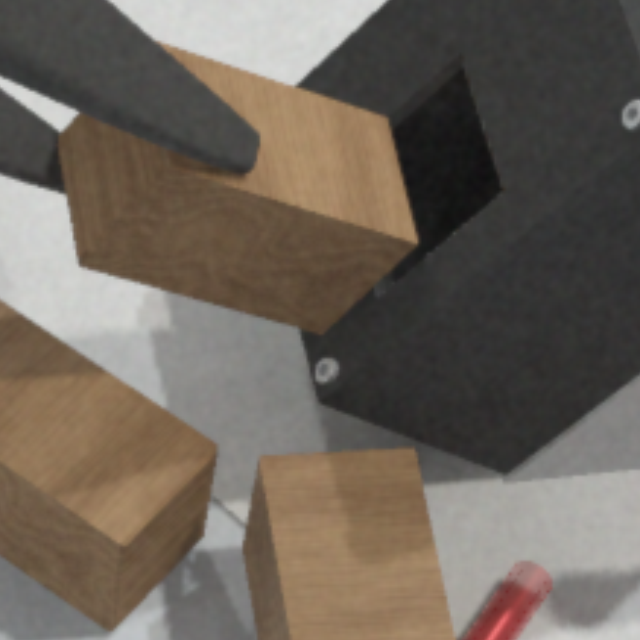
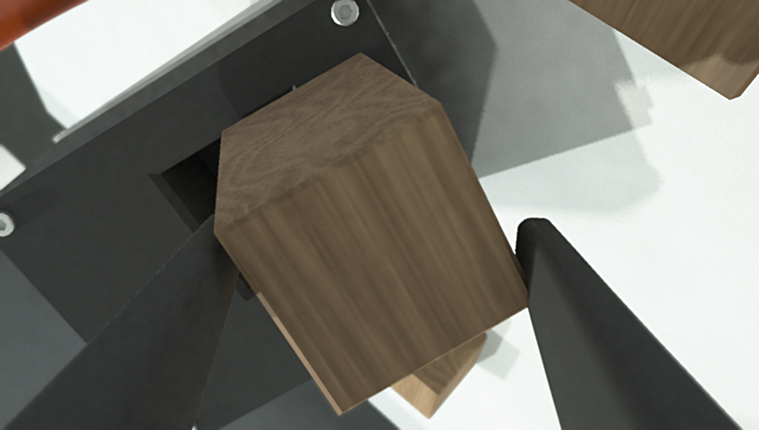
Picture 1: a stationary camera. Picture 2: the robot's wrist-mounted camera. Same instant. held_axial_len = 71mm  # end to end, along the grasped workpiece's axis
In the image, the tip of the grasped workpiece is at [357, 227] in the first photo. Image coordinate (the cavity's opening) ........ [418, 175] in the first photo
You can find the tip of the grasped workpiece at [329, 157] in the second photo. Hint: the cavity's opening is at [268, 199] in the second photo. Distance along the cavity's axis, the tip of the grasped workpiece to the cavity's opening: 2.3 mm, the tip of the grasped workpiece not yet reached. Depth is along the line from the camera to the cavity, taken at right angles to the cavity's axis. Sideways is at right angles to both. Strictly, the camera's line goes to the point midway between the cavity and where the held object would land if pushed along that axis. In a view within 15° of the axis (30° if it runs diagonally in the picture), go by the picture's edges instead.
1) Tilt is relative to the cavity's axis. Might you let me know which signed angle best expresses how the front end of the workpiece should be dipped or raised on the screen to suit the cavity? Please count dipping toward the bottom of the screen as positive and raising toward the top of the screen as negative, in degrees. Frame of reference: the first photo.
+5°
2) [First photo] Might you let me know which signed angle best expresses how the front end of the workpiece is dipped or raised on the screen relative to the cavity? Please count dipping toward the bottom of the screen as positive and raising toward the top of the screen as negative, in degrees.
-5°
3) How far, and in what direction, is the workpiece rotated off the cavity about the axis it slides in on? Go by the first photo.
3 degrees clockwise
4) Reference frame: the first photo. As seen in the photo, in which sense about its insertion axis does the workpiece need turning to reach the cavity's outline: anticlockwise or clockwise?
anticlockwise
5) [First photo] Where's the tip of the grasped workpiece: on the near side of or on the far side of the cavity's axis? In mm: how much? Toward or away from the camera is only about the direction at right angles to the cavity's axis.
Far side, 9.8 mm
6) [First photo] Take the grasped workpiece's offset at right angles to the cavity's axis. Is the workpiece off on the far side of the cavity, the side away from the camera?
Yes
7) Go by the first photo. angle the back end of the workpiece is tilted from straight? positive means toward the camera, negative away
-4°
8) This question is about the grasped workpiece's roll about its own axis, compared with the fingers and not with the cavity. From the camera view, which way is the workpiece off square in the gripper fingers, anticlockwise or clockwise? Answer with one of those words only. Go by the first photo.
anticlockwise
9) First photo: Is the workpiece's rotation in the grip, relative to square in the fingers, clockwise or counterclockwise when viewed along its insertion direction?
Counterclockwise
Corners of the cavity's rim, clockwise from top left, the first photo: [345, 163], [457, 64], [497, 188], [380, 287]
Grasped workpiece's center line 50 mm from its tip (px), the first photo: [185, 175]
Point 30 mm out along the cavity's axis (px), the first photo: [327, 133]
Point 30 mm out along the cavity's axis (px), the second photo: [259, 249]
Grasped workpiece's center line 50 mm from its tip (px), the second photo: [364, 225]
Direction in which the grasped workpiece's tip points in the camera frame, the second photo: [-0.19, -0.32, 0.93]
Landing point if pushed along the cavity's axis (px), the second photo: [329, 154]
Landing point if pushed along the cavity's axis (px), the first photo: [364, 230]
